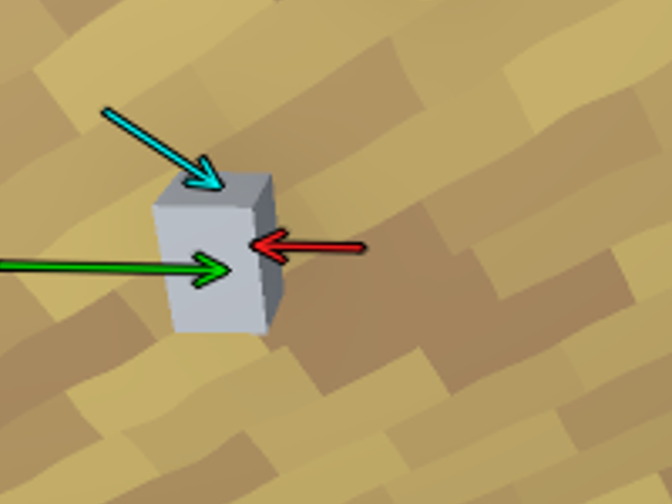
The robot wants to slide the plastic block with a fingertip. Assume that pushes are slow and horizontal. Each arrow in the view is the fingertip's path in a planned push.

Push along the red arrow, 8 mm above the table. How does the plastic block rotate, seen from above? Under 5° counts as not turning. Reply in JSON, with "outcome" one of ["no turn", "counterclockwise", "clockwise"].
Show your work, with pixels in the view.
The push goes from [361, 247] to [256, 245].
In the view, it goes mostly left.
The center of mass is at [223, 252]. Projected to the push's height, it's at [227, 245].
The push's line passes through the center of mass.
Pushing left, through the center of mass, slides it with almost no turn.
Answer: {"outcome": "no turn"}
